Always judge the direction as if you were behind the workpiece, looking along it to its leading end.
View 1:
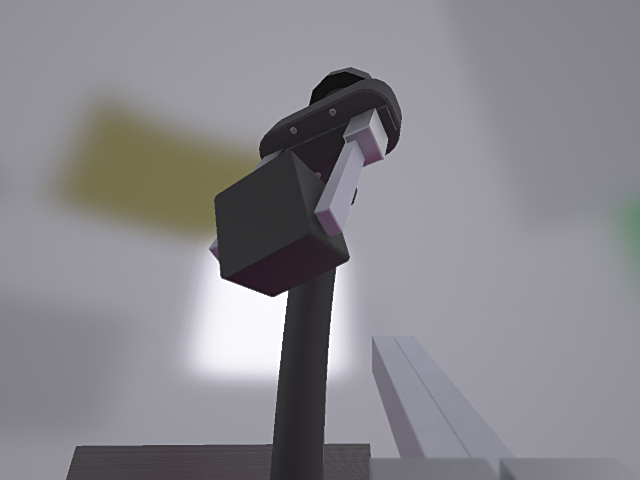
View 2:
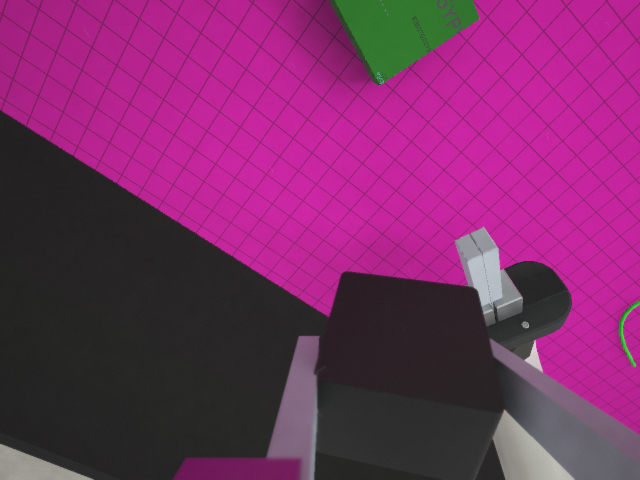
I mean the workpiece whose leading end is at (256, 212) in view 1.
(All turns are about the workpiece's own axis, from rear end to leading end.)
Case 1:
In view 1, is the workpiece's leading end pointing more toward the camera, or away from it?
Toward
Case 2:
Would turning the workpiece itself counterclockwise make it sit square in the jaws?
Yes
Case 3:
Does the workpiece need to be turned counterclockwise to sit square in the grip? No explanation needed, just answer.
Yes
